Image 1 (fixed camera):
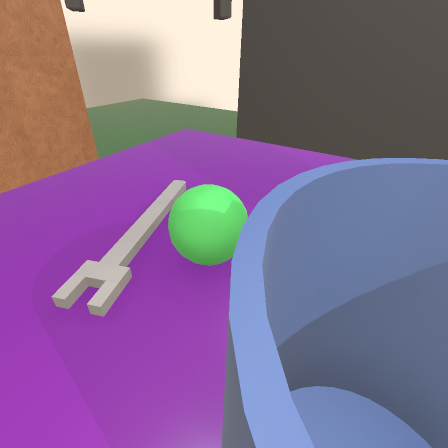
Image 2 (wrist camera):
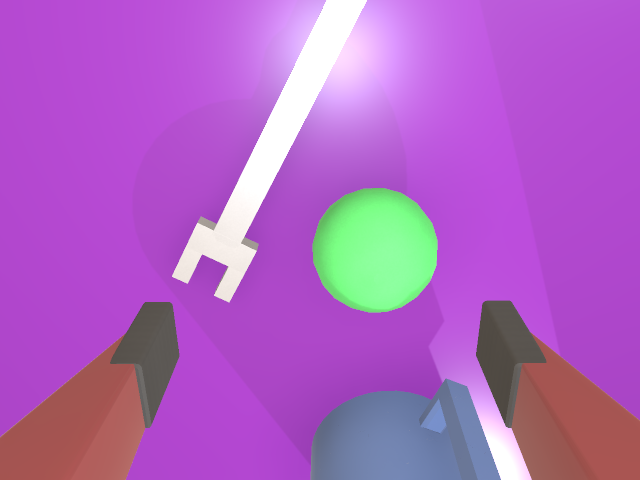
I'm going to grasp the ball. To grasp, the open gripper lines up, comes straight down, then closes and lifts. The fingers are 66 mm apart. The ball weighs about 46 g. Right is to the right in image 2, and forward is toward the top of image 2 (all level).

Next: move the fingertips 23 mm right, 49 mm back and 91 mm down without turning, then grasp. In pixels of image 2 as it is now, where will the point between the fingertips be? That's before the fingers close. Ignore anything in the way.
(381, 307)

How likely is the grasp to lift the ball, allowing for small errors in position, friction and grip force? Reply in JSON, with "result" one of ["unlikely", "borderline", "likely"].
{"result": "unlikely"}

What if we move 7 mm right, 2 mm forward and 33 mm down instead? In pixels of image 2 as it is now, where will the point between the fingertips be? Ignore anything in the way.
(353, 255)

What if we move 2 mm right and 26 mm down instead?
(333, 275)

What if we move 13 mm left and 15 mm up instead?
(262, 370)

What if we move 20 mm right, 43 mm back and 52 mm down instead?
(384, 354)

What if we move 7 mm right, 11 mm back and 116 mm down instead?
(343, 200)

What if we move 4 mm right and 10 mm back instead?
(342, 368)

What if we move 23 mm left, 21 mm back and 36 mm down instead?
(249, 321)
